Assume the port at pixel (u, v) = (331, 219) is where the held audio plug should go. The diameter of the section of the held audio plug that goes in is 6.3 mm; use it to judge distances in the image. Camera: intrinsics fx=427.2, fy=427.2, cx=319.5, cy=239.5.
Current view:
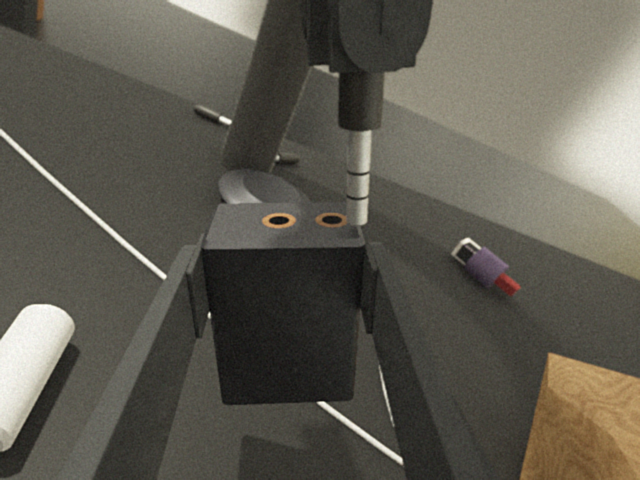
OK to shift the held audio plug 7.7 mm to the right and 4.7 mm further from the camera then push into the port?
Not yet. That move goes the wrong way. Move the held audio plug 7.7 mm to the left and 4.7 mm further from the camera. Then slide it straight in.
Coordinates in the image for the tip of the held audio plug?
(356, 223)
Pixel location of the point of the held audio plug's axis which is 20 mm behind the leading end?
(358, 160)
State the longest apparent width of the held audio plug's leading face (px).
14
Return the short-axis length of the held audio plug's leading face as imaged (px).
7
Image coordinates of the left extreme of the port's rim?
(321, 219)
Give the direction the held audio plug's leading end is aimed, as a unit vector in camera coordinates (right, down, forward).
[0.01, 0.87, 0.49]
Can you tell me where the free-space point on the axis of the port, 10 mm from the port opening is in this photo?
(332, 190)
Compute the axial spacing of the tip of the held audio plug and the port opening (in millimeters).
1.6
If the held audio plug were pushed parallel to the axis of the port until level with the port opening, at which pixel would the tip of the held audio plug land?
(356, 227)
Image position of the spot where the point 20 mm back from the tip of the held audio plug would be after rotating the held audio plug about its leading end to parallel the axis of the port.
(360, 160)
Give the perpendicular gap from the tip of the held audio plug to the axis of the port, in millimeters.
9.0
